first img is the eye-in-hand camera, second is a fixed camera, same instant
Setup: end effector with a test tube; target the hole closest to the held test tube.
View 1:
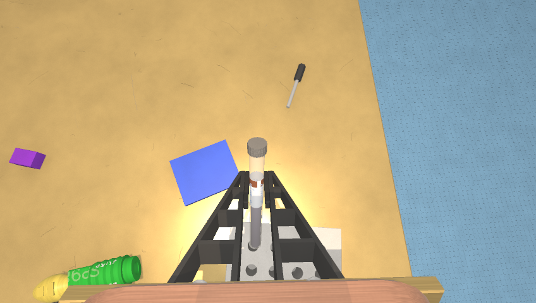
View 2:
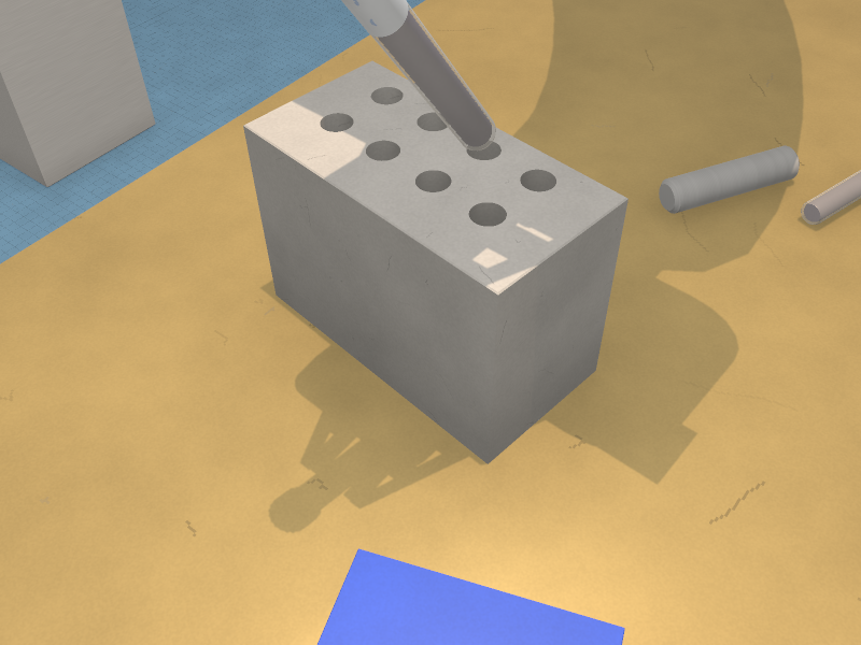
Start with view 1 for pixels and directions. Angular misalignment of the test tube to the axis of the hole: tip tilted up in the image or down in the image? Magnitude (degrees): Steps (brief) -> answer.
Tip at [255, 244]
50 mm back along its center line: [256, 199]
If it were straight, that would be at [254, 248]
The difference has a component of 49.0 px up in the image
At about 1.71 px/mm, that's 49.0 / 1.71 = 28.7 mm
Its rear end leans asin(28.7 / 50) = 35° that way, so its tip points down in the image
=> Down, 35°

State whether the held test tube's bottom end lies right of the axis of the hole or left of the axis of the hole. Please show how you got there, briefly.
Tip at [255, 244], hole at [253, 245]
Gap along the axis ≈ 22.7 mm
Pushed straight in, it lands at [255, 243]
Its miss has a component of 2.3 px right
Scale that way ≈ 1.22 px/mm
Offset = 2.3 / 1.22 = 1.9 mm
=> Right

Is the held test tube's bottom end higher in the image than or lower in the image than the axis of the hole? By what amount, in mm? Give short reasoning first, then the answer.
Tip at [255, 244], hole at [253, 245]
Gap along the axis ≈ 22.7 mm
Pushed straight in, it lands at [255, 243]
Its miss has a component of 2.4 px up in the image
Scale that way ≈ 1.28 px/mm
Offset = 2.4 / 1.28 = 1.9 mm
=> Higher, 1.9 mm
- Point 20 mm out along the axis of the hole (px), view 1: [252, 246]
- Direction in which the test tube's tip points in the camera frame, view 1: [-0.04, 0.78, 0.63]
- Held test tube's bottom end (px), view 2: [479, 134]
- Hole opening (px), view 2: [487, 214]
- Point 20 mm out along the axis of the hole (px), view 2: [490, 144]
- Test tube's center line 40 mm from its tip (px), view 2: [402, 36]
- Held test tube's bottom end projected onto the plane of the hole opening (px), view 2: [476, 214]

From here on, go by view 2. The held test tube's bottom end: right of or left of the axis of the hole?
Left

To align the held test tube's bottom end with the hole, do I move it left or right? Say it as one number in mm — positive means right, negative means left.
2.6

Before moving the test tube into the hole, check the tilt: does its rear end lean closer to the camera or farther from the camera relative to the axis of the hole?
Closer

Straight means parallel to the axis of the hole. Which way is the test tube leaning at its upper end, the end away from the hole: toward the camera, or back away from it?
Toward the camera
